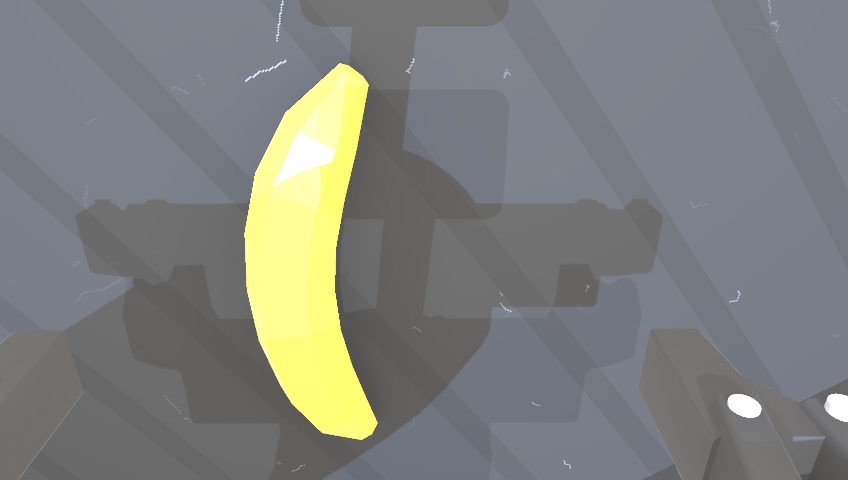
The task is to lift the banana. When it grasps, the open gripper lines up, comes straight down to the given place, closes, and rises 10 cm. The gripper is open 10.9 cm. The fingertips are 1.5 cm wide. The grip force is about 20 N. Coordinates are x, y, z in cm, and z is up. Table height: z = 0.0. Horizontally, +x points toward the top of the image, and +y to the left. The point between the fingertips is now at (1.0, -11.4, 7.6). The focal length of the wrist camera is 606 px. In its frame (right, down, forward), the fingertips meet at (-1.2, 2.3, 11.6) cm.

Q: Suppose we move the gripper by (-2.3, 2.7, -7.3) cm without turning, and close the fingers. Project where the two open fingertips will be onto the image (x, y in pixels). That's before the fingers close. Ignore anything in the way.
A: (123, 276) and (469, 275)

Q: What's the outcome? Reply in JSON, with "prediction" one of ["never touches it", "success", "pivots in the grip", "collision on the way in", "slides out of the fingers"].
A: {"prediction": "success"}

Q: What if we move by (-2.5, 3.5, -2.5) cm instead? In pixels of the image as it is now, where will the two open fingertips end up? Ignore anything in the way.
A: (9, 381) and (452, 380)

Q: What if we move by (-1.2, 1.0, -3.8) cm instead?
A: (122, 305) and (549, 304)

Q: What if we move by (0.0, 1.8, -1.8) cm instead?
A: (33, 310) and (534, 309)

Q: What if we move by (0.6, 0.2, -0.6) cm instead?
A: (70, 321) and (628, 320)

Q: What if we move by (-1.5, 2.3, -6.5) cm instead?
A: (119, 266) and (485, 265)

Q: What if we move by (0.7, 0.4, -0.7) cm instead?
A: (61, 309) and (616, 308)

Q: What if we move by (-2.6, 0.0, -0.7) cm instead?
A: (121, 438) and (614, 436)
